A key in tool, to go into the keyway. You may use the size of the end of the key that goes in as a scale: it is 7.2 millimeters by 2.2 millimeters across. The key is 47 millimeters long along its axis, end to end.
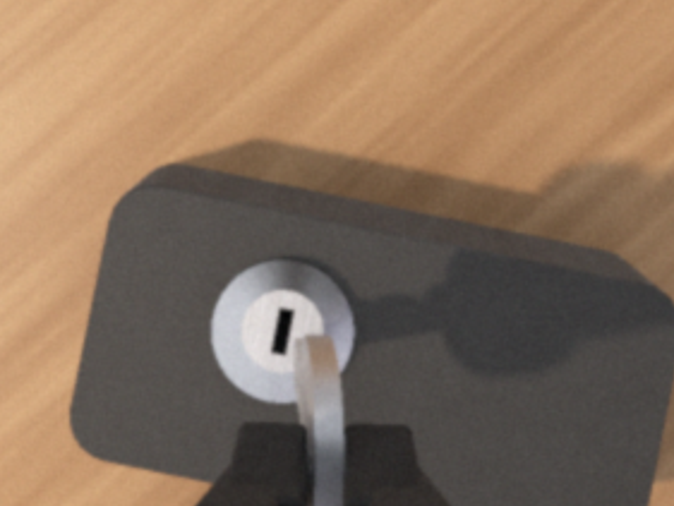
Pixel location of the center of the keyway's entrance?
[282, 331]

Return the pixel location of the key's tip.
[300, 350]

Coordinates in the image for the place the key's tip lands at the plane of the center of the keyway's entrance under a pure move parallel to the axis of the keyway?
[301, 337]

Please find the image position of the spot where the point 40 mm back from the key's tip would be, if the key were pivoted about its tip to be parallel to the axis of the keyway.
[290, 460]

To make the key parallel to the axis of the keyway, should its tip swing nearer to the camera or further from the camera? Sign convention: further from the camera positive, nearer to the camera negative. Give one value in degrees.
0

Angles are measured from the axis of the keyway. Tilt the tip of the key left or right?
Right

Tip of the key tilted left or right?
Left

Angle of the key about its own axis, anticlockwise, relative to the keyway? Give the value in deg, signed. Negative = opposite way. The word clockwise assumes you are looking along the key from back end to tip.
11

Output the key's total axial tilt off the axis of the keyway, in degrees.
6°
